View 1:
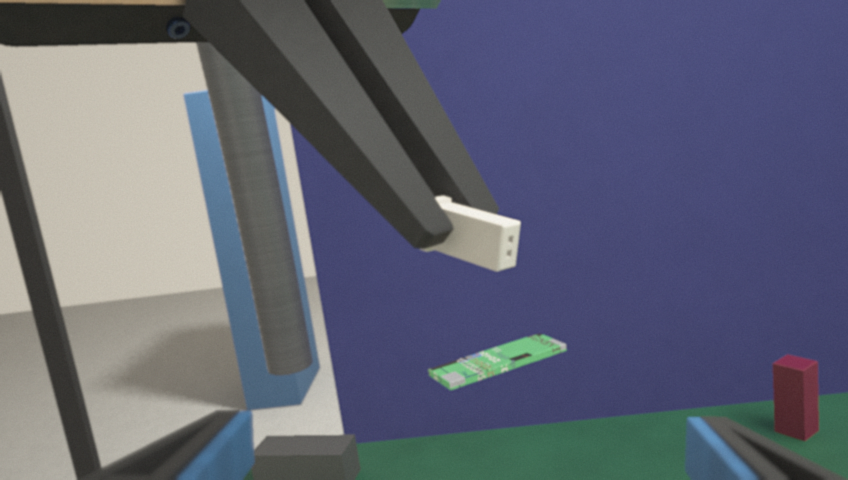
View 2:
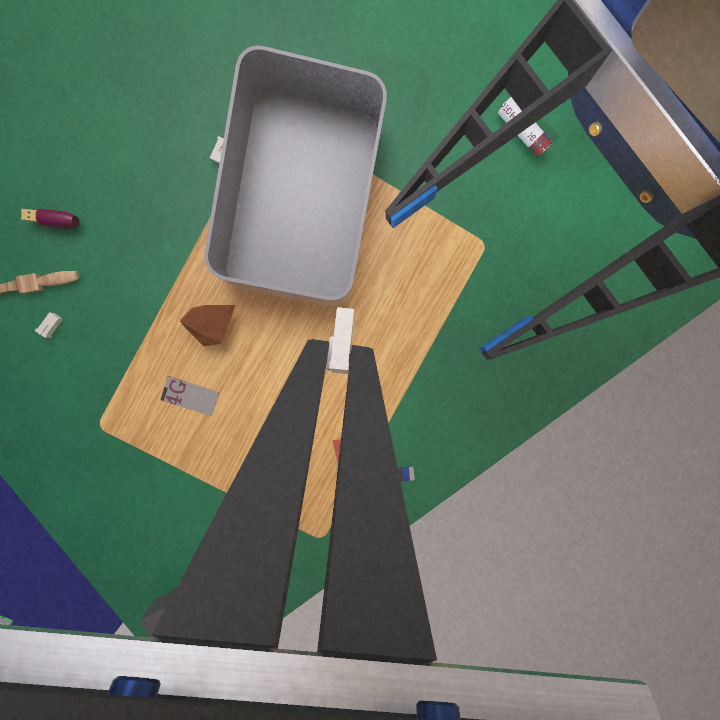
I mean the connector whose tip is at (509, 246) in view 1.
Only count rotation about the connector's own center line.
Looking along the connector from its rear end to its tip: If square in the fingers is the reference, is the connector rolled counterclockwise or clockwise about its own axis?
counterclockwise
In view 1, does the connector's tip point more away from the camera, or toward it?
toward
